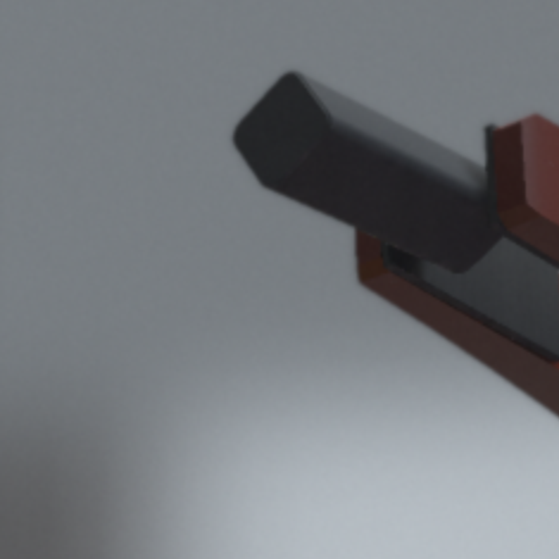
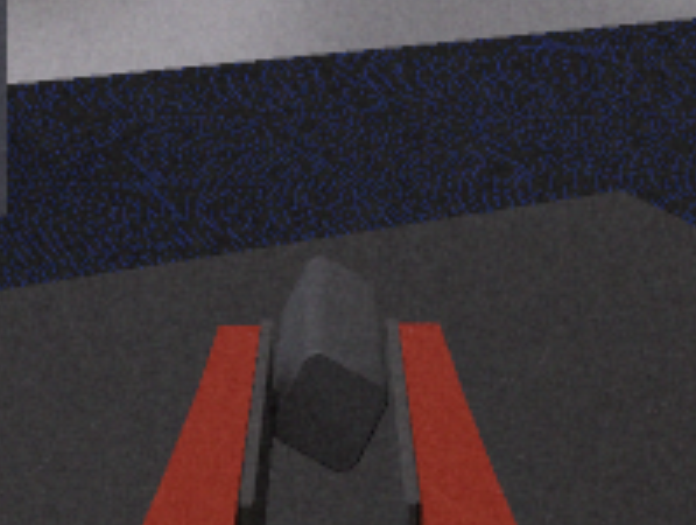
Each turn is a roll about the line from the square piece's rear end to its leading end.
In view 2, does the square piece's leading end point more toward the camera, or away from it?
away

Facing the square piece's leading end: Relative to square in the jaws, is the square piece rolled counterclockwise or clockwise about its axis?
counterclockwise

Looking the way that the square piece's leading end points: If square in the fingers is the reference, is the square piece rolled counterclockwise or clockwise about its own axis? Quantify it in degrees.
28 degrees clockwise

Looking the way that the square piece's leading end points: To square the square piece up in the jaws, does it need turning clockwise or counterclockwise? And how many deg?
28 degrees counterclockwise

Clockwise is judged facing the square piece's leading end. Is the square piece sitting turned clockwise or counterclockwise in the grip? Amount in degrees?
28 degrees counterclockwise
